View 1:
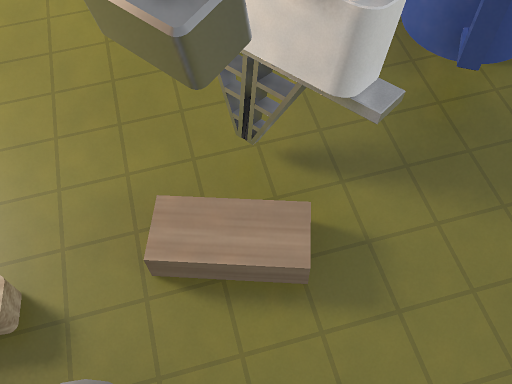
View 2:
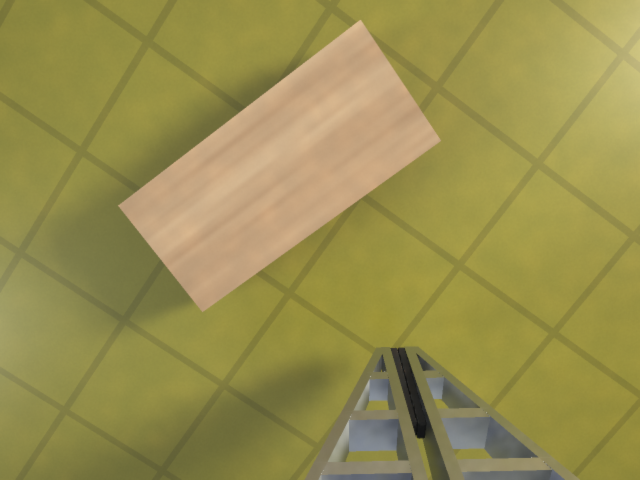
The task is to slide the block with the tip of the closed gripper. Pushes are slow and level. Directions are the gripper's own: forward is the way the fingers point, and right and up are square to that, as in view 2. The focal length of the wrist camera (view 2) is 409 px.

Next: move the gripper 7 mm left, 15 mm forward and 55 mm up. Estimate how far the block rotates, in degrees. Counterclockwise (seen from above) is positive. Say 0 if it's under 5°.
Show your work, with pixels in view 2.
The push goes from (396, 353) to (371, 147).
In view 2, it goes mostly up.
The center of mass is at (281, 174).
The push's line passes right of the center of mass.
Pushing up, right of the center of mass, turns it counterclockwise.
Answer: 20
